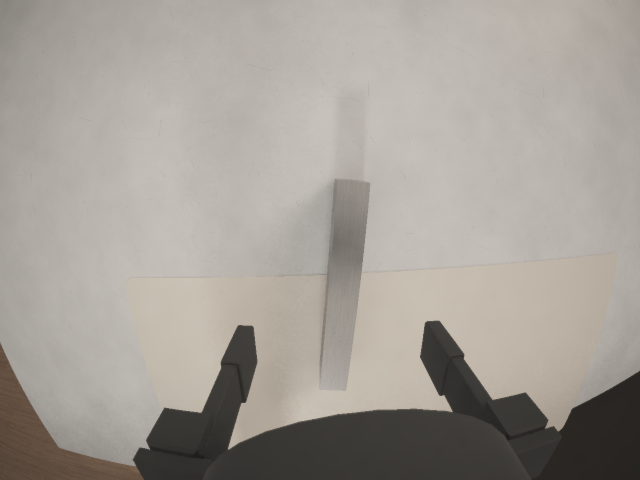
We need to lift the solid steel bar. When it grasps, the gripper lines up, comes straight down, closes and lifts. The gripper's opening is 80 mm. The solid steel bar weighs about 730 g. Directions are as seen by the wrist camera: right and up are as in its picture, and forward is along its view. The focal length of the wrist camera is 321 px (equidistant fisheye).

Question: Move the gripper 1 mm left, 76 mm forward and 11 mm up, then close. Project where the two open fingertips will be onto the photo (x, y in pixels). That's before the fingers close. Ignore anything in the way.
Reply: (275, 295) and (388, 293)

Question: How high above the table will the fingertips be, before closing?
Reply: 13 mm

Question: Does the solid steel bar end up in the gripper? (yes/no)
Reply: yes

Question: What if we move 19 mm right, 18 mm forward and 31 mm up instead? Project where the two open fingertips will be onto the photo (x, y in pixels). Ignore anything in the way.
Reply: (297, 276) and (446, 272)

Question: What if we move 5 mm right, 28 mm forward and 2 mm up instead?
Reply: (274, 326) and (415, 322)

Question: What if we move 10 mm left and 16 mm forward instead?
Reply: (242, 334) and (394, 332)

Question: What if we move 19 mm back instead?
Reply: (247, 358) and (434, 353)
